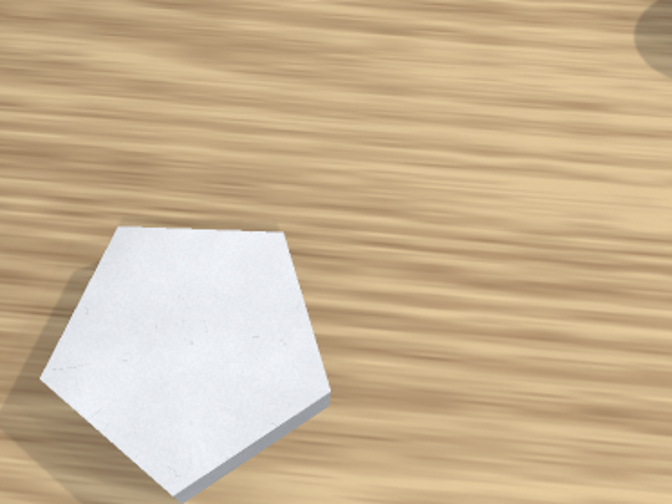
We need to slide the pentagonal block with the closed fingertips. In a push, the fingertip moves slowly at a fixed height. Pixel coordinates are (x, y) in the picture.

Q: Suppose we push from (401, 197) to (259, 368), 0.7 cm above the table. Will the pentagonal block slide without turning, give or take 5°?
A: No.
